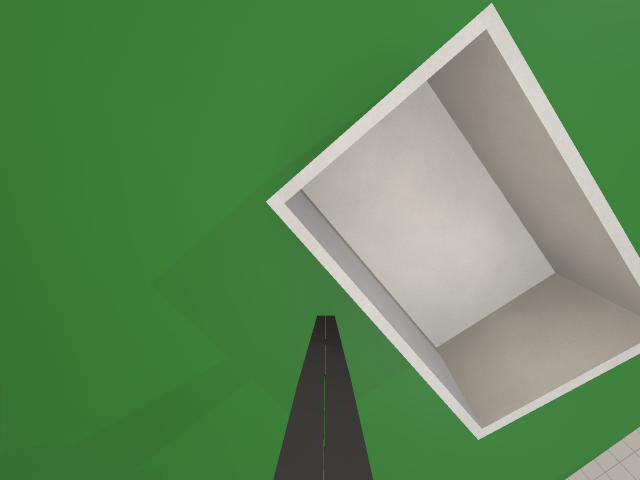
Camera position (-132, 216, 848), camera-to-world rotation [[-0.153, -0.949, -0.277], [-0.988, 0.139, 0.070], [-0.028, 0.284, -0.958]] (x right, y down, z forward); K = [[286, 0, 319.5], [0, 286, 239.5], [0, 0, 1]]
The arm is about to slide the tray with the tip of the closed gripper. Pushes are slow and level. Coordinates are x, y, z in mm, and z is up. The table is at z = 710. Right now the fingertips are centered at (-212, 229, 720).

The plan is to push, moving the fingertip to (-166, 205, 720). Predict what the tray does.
It slides, and turns clockwise by about 20° (seen from above).
